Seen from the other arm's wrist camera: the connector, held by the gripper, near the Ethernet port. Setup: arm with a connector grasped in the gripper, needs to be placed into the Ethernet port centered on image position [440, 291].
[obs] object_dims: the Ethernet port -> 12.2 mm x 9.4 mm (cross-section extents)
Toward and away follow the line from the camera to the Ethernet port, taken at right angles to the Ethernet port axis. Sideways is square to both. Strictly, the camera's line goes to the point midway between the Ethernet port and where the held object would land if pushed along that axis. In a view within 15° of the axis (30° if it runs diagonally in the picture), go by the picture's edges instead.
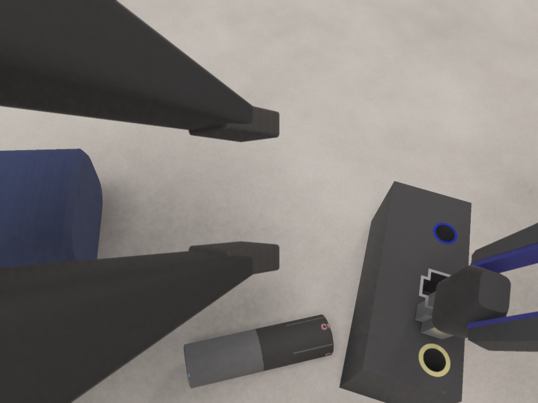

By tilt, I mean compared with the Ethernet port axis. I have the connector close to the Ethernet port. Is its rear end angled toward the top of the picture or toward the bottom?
Bottom
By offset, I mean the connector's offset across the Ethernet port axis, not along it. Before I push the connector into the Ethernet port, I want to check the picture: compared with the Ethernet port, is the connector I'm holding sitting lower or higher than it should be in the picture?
lower
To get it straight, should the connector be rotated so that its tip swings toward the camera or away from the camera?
Toward the camera
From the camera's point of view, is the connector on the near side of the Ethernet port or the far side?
The near side.
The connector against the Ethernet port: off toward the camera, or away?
toward the camera
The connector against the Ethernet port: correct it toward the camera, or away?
away
